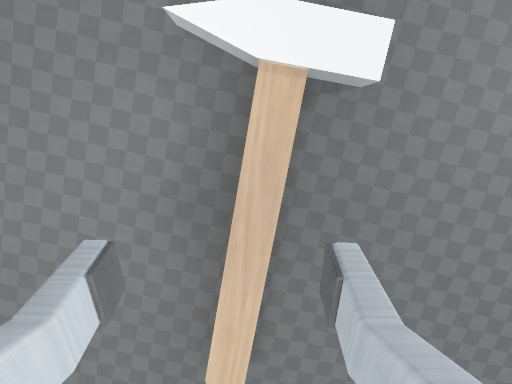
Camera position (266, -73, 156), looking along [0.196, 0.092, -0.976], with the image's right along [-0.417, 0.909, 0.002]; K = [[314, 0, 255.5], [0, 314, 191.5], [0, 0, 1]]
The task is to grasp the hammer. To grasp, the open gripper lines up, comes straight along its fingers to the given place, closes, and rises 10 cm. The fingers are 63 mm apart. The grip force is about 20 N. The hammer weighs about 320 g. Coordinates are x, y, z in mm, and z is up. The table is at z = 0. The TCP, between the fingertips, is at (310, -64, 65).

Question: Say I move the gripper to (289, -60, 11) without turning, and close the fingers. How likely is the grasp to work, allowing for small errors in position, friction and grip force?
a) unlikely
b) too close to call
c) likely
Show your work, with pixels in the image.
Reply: Open fingertips: (192, 177) and (326, 179)
Their height above the table: 11 mm
Way in: clear.
The fingers overlap it by 9 mm from their tips.
Width at the pads: 23 mm
Once gripped, the pads press on it head-on.
Weight: about 320 g
Center of mass: (289, 65)
The pads can hold that.
Answer: c

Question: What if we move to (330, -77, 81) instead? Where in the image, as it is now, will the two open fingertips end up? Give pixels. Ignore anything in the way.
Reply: (28, 330) and (258, 333)

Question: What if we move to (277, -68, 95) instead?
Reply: (91, 182) and (407, 186)
